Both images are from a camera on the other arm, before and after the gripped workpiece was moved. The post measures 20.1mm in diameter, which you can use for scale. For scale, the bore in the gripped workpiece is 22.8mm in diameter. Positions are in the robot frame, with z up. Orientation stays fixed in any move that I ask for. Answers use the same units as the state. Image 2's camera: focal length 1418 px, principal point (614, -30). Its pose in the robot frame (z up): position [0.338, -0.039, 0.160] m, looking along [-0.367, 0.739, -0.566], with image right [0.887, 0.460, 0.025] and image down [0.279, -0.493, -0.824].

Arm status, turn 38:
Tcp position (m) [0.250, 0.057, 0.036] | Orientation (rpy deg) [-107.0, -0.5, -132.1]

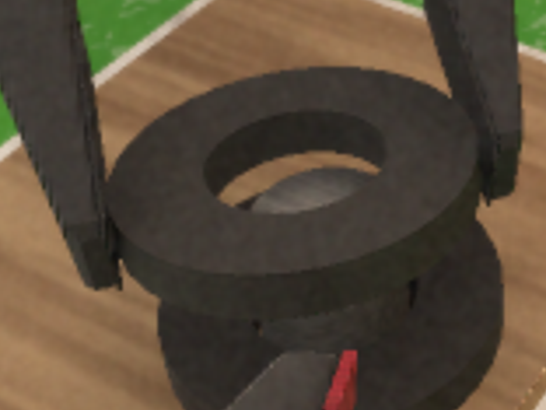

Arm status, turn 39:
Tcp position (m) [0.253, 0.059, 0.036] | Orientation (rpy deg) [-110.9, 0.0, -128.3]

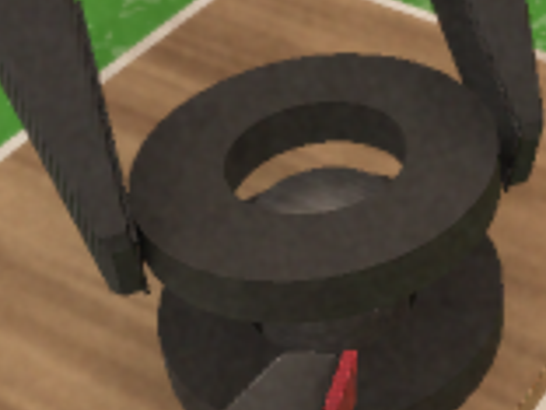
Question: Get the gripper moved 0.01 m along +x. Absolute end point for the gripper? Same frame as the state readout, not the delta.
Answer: [0.263, 0.059, 0.036]
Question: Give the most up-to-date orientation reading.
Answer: [-110.9, 0.0, -128.3]
